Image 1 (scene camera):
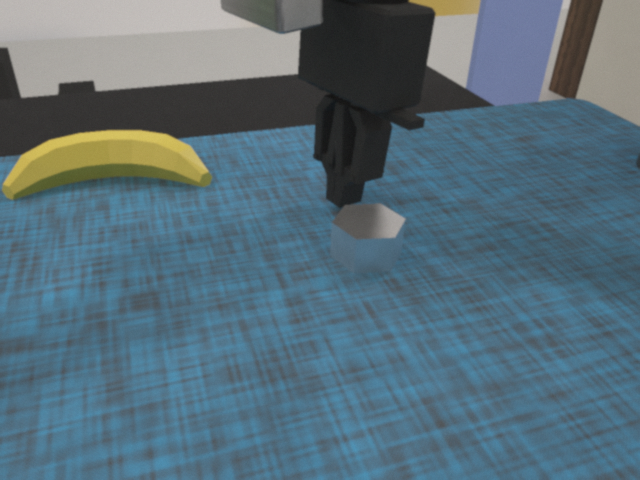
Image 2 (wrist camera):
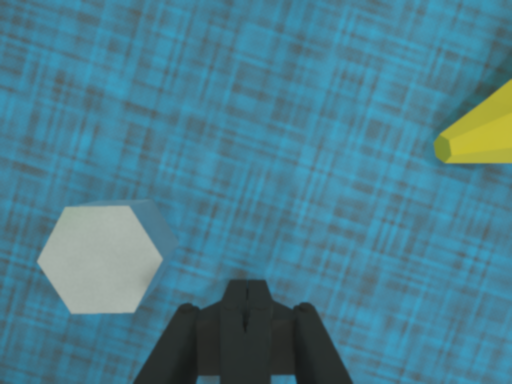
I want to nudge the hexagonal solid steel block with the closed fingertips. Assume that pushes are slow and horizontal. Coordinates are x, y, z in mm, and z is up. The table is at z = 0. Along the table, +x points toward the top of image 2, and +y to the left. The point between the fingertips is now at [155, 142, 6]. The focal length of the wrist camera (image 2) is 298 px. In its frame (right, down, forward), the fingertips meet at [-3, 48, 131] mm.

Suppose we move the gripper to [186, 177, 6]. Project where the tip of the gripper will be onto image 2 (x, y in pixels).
[167, 231]

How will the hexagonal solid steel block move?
It slides, and turns counterclockwise by about 30° (seen from above).

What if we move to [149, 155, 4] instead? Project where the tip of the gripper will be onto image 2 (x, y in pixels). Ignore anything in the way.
[219, 312]

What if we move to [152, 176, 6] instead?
[170, 309]
